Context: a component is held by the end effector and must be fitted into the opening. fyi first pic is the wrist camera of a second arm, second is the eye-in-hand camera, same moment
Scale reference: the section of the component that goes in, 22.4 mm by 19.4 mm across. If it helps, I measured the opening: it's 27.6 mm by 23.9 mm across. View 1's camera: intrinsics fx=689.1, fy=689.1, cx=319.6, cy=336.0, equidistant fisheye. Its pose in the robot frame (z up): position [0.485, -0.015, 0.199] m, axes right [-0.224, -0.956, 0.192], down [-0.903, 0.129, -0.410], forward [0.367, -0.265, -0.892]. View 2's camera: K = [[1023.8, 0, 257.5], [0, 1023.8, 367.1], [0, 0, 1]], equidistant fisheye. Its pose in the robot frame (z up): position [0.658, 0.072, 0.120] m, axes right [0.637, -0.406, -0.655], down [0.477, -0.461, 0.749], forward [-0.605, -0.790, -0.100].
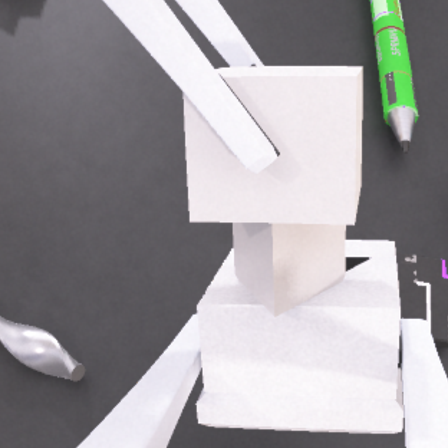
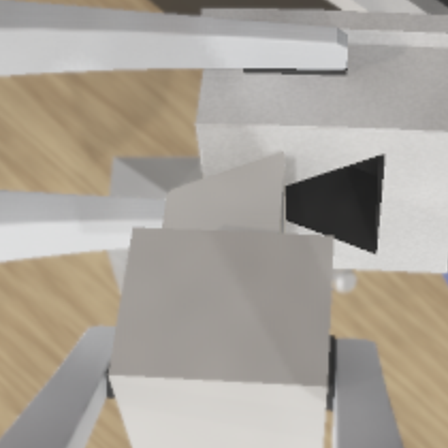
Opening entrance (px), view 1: (307, 268)
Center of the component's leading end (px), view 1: (284, 291)
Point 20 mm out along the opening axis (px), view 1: (306, 175)
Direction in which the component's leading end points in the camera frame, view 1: [0.00, 0.90, 0.43]
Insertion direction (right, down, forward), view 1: [0.00, 0.90, 0.43]
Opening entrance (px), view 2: (332, 205)
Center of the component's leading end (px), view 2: (246, 192)
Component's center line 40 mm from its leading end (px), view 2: (223, 413)
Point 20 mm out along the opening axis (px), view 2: (328, 307)
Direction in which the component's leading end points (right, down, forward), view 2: [0.07, -0.88, 0.47]
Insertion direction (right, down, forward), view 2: [0.07, -0.88, 0.48]
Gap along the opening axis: 0.2 mm
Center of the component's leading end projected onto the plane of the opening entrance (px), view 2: (246, 191)
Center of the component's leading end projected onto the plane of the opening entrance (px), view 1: (284, 292)

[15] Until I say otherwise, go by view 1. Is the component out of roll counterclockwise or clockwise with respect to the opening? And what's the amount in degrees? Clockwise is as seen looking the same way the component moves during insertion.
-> Clockwise, 1 degree

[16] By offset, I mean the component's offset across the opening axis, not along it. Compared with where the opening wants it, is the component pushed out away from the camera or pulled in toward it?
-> Pulled in

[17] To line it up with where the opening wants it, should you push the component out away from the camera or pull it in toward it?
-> Push out

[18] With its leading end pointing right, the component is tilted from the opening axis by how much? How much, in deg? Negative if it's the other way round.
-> 0

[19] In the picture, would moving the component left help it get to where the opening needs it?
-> No
